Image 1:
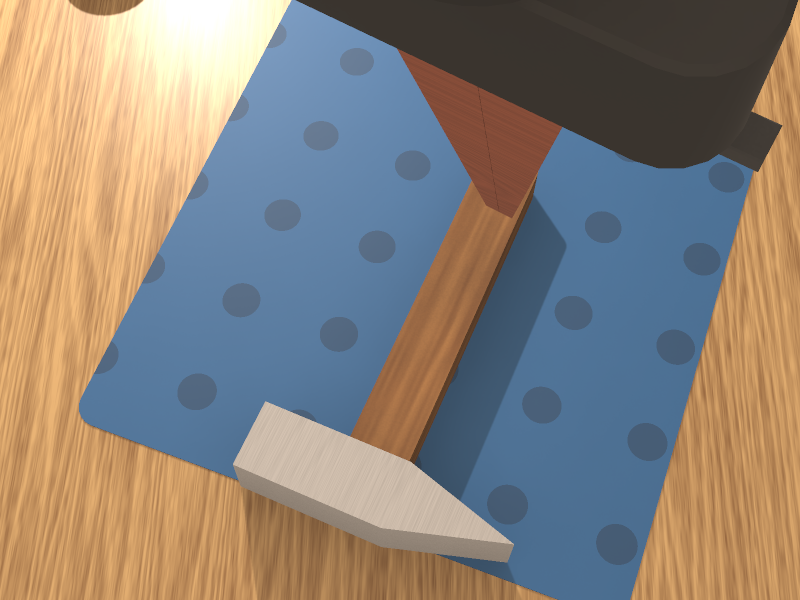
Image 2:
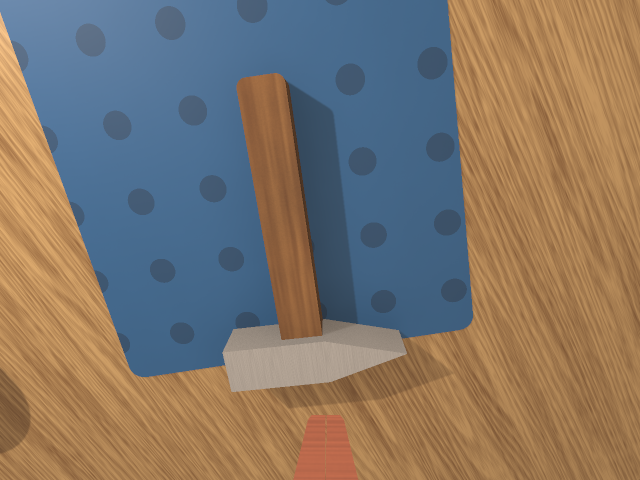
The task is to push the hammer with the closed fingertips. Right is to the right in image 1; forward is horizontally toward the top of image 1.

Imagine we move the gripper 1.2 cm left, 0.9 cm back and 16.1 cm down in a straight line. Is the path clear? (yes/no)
no
